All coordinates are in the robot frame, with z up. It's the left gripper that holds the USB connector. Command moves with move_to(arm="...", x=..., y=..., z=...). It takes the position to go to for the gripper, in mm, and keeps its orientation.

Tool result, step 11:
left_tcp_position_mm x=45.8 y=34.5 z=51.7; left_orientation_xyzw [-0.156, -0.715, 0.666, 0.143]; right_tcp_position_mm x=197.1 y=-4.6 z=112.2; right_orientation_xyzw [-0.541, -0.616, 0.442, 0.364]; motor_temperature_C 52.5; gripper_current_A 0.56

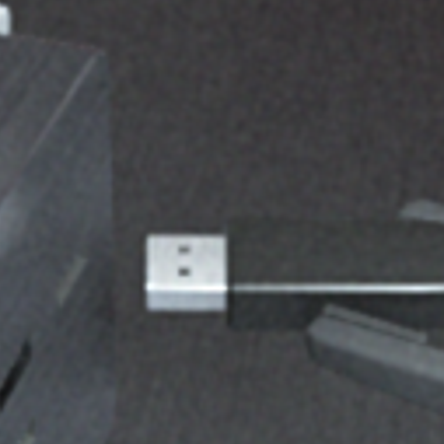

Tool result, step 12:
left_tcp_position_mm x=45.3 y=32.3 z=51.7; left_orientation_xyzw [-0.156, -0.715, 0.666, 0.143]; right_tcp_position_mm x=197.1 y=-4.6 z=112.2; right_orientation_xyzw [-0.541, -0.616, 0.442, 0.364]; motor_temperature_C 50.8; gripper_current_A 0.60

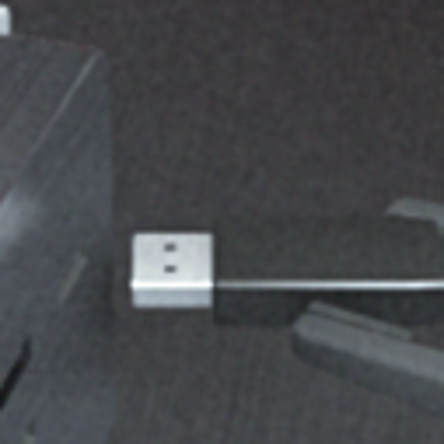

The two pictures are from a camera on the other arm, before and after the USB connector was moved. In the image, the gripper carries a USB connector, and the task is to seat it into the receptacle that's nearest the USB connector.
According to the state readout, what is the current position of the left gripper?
x=45.3 y=32.3 z=51.7
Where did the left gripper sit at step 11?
x=45.8 y=34.5 z=51.7
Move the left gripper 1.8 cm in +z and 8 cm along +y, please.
move_to(arm="left", x=45.3, y=112.3, z=69.7)
